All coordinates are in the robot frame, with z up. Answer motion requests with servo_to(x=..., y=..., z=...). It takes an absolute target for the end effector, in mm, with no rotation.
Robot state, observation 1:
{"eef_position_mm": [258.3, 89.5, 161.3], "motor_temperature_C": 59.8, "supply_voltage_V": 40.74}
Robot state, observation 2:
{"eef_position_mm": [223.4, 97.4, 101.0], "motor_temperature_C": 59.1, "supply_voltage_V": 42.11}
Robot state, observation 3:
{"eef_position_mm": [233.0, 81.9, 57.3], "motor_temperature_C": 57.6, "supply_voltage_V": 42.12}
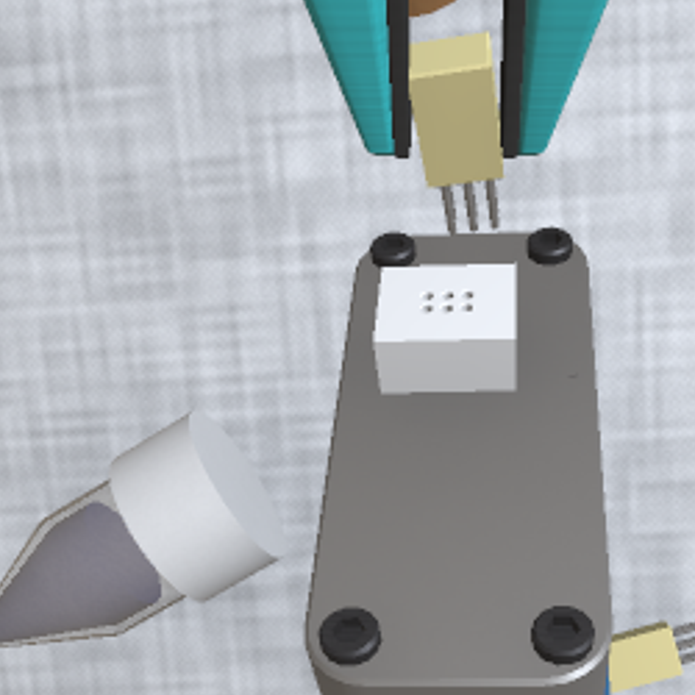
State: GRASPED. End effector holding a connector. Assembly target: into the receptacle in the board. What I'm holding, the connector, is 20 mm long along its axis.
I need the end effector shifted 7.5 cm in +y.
servo_to(x=233.0, y=156.9, z=57.3)

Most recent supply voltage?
42.12 V

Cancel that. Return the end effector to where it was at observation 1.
servo_to(x=258.3, y=89.5, z=161.3)
